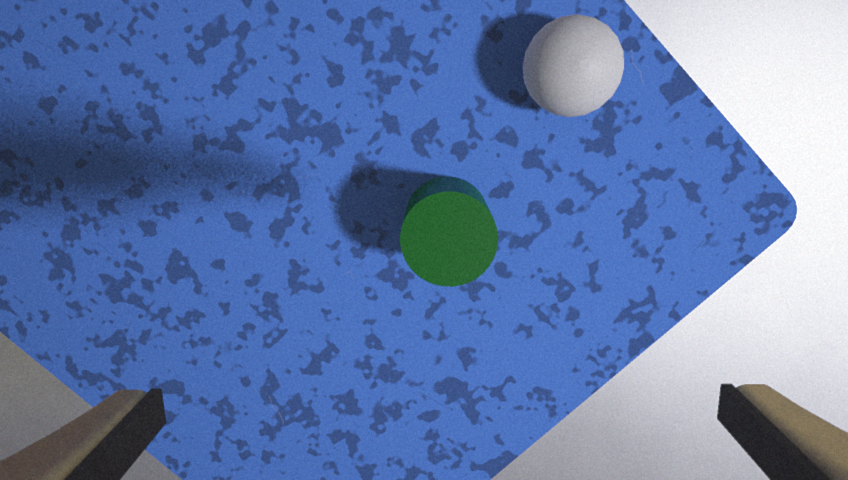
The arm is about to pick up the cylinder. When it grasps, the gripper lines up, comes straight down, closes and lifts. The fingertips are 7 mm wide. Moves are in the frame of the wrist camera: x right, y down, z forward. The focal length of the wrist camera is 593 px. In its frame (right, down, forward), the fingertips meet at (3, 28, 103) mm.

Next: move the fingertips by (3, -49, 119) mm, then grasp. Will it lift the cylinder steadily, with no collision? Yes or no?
No

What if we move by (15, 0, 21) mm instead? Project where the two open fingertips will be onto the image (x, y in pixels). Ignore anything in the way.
(281, 377) and (742, 373)

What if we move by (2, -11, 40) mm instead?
(243, 314) and (641, 310)

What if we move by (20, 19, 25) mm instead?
(305, 462) and (751, 459)

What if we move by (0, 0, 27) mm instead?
(218, 371) and (656, 367)

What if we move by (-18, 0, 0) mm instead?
(61, 405) and (611, 400)
